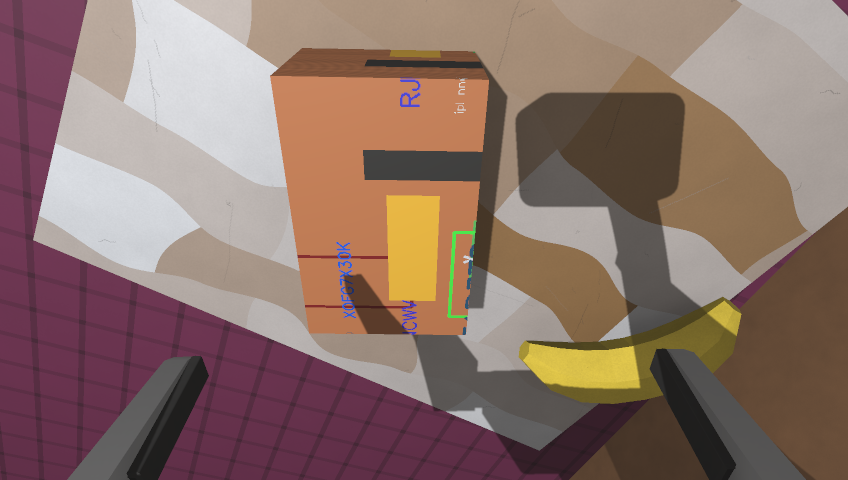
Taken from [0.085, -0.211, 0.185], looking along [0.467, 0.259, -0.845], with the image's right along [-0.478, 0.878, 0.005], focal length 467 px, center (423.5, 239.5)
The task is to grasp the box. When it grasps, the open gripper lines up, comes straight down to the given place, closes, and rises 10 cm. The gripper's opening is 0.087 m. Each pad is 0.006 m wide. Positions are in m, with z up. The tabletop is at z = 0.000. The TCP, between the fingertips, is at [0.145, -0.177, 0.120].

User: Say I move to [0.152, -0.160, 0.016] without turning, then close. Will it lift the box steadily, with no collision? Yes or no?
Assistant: No

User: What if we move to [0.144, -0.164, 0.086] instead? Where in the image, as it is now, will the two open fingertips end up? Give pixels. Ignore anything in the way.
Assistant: [305, 278] and [635, 273]

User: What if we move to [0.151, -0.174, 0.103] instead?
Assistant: [240, 328] and [609, 322]
